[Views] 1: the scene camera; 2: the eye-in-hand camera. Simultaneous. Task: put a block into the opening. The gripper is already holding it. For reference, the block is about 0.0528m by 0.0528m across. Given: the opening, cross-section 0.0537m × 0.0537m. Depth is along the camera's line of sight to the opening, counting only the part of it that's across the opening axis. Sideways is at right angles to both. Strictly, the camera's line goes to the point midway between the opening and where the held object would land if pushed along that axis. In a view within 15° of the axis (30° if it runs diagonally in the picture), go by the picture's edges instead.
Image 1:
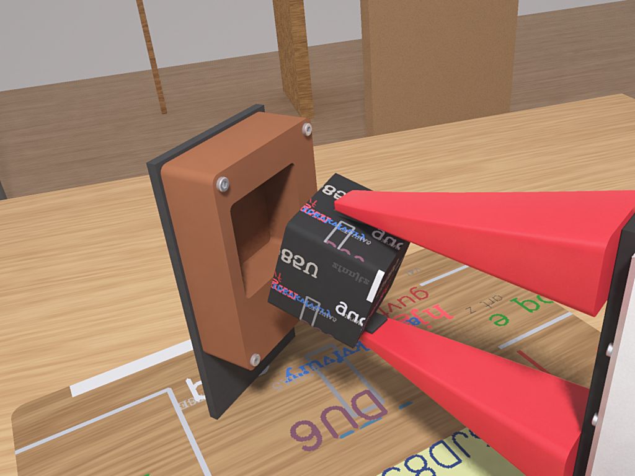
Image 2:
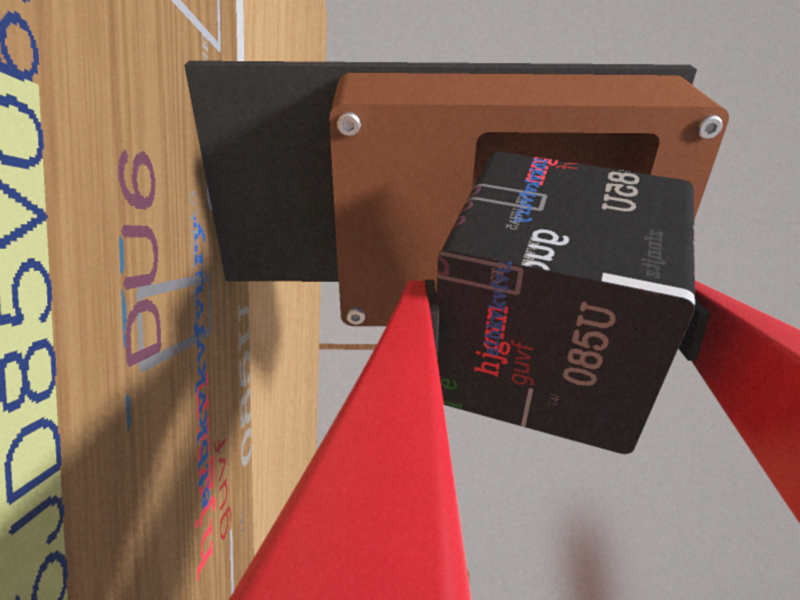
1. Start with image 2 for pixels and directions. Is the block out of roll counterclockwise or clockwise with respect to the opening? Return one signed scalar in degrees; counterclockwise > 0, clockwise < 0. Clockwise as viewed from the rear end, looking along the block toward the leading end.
0
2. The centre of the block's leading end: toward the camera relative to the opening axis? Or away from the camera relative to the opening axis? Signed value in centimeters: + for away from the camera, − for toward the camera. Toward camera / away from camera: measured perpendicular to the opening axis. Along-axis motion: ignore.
0.02
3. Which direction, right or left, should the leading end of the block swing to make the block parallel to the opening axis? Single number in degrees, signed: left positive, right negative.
20
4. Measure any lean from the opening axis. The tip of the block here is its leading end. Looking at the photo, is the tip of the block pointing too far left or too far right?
It's pointing too far right.
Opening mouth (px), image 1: (270, 229)
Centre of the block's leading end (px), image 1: (302, 237)
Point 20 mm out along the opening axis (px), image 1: (303, 238)
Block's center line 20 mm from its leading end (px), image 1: (337, 255)
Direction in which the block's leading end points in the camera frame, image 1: [-0.87, -0.44, 0.21]
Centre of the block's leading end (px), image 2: (569, 246)
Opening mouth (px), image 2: (554, 215)
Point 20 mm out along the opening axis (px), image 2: (569, 248)
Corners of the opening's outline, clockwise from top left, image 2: (477, 131), (662, 133), (619, 285), (462, 284)
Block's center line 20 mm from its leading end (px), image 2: (559, 288)
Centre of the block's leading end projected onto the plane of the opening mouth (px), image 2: (555, 215)
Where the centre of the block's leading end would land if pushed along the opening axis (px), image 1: (270, 229)
